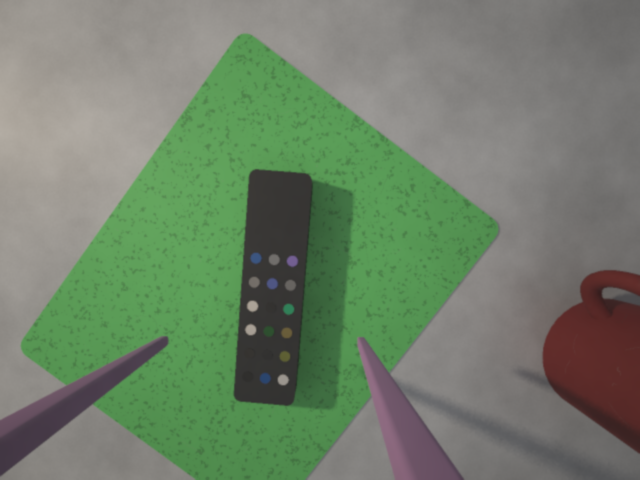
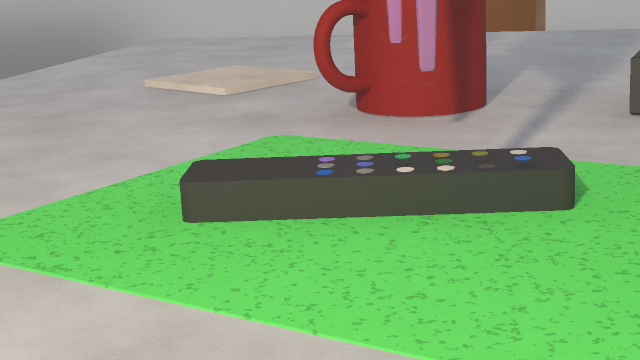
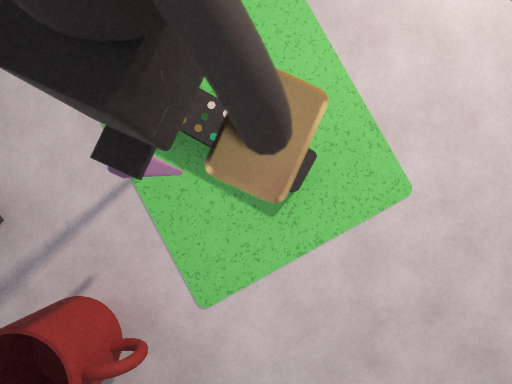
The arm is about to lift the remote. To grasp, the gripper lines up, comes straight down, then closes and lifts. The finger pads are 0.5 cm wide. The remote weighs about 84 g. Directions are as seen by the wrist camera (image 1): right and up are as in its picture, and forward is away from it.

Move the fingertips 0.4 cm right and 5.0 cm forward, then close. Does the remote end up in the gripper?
Yes

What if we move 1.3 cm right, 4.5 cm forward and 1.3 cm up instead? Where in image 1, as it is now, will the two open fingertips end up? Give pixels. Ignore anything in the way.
[224, 295] and [366, 295]

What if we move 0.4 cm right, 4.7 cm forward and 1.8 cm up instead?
[213, 287] and [353, 288]

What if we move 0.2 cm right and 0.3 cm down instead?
[172, 346] and [361, 347]
